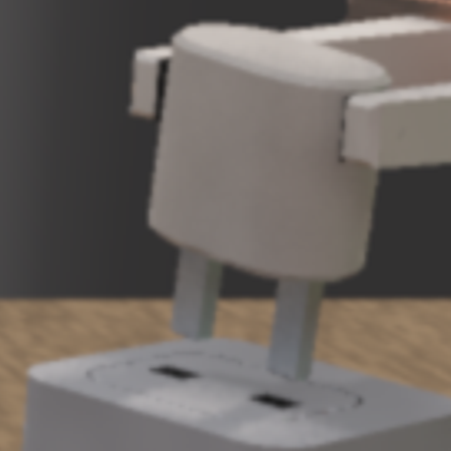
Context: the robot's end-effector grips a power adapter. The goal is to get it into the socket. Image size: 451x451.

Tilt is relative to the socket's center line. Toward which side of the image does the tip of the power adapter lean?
Left

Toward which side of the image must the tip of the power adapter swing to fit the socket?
Right

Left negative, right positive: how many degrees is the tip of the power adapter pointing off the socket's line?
-3°

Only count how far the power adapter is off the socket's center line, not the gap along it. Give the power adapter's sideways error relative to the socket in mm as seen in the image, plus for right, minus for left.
+2.0 mm

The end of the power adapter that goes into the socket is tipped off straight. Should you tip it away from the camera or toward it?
toward

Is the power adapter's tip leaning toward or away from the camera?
It's leaning away from the camera.
